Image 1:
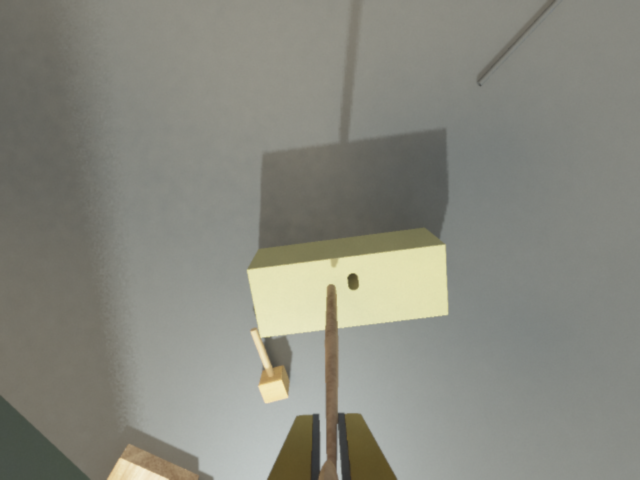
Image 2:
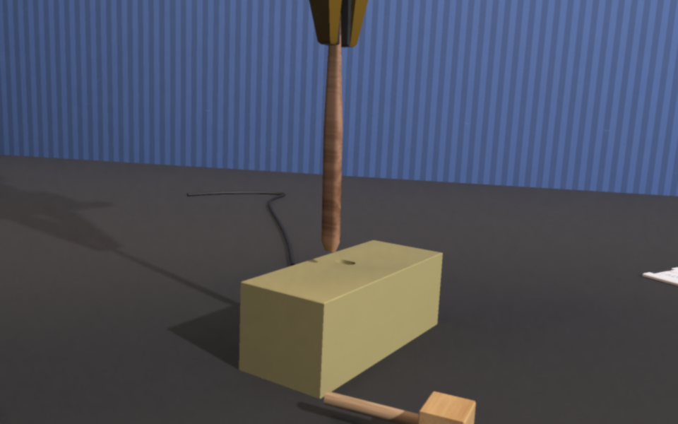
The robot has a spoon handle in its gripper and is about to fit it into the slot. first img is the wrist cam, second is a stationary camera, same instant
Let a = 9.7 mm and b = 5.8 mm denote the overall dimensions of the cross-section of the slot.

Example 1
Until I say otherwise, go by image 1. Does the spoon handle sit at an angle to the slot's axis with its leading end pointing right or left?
right
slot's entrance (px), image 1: (353, 281)
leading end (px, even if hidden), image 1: (331, 288)
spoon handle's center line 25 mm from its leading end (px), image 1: (331, 311)
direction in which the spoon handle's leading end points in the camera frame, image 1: [0.03, -0.27, 0.96]
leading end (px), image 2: (330, 250)
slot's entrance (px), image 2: (345, 262)
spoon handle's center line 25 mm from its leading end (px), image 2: (331, 193)
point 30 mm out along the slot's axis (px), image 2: (348, 195)
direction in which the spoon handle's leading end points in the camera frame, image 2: [-0.02, 0.98, 0.21]
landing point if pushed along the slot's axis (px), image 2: (329, 266)
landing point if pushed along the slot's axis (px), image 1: (331, 283)
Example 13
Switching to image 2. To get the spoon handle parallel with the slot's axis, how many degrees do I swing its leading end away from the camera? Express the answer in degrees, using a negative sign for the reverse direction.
-2
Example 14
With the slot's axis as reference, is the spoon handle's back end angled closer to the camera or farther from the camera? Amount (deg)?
2 deg closer
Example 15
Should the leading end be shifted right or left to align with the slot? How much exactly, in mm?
7 mm right
